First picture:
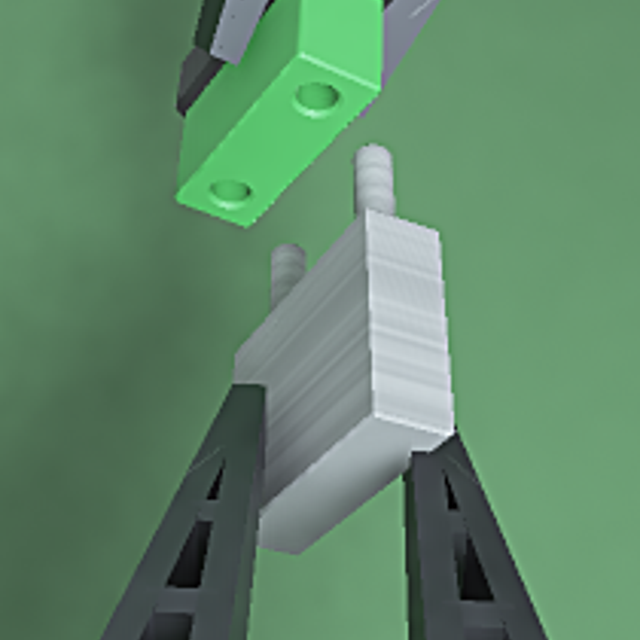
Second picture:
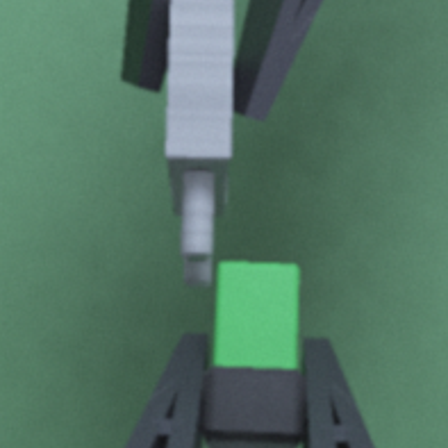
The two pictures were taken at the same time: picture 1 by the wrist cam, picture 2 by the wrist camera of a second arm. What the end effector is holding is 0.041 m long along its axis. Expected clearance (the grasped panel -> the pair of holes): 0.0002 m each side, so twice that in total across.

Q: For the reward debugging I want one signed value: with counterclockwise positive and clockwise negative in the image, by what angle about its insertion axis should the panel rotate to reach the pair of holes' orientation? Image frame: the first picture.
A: -3°
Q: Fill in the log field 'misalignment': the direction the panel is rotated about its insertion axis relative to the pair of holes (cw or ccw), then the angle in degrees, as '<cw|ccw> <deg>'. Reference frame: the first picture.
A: ccw 3
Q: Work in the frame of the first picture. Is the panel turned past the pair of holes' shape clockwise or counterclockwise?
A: counterclockwise
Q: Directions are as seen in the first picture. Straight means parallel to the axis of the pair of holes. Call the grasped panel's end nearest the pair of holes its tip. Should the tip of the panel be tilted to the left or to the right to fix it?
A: The tip should be tilted to the right.
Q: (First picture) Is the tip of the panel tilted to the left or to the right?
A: The tip is tilted to the left.
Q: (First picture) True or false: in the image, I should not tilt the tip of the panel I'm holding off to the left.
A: True
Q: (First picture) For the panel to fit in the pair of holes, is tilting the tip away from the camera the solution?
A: No
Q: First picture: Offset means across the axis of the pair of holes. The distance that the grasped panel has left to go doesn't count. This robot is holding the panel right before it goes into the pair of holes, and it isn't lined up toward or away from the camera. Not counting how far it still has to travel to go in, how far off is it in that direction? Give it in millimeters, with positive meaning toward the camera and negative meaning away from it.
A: -7 mm
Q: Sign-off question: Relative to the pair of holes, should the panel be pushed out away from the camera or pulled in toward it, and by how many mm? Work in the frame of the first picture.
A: In toward the camera, 7 mm
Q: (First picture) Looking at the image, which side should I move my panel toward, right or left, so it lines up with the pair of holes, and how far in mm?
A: Left, 8 mm
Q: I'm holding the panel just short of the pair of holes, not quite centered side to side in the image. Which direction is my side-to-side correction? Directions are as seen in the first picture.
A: Leftward.
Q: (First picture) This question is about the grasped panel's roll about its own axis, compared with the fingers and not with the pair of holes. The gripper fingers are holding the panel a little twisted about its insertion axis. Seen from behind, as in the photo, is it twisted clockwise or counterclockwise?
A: Clockwise
